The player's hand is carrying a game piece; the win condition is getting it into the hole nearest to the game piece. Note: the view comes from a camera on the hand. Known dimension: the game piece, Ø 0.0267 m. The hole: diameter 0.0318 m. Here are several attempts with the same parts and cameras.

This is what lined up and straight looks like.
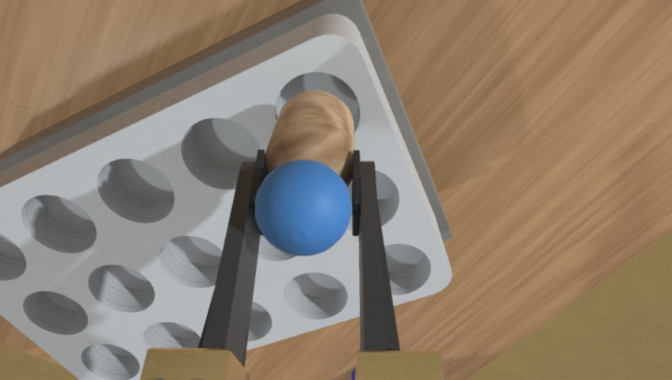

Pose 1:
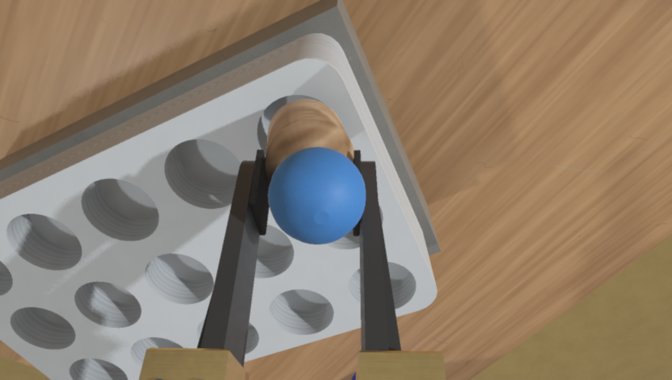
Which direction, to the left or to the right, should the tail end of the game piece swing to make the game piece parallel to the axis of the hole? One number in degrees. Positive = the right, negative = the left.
-6
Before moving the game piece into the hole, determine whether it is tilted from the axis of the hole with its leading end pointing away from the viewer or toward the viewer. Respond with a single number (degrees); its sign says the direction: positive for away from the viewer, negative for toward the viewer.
9
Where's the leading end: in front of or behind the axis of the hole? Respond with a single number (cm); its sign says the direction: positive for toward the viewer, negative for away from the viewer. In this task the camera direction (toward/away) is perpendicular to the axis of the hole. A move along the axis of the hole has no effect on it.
0.4
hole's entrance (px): (299, 135)
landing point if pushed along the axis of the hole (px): (307, 127)
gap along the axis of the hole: 0.8 cm

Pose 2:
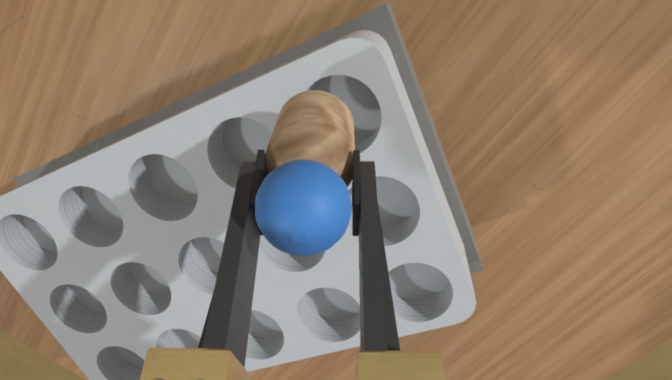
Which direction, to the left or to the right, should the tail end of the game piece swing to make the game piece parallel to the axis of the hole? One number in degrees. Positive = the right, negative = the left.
-8
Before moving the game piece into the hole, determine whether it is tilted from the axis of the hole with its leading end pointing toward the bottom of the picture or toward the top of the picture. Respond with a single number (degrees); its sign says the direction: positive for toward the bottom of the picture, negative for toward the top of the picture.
-7
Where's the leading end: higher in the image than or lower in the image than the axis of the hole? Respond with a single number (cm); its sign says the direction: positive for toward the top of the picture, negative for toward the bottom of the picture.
0.0
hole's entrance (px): (339, 117)
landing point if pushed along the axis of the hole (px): (322, 117)
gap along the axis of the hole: 1.4 cm

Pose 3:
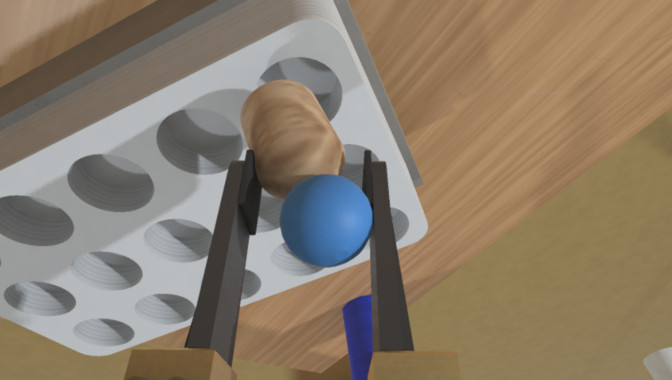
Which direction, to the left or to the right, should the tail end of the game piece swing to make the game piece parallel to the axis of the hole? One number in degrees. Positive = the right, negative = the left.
-12
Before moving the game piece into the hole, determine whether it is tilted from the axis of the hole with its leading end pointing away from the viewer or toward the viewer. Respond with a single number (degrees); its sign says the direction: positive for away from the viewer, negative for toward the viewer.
0
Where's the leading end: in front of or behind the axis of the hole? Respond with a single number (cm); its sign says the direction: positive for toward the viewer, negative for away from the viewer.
0.1
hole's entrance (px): (299, 98)
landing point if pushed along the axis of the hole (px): (278, 95)
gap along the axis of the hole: 1.2 cm
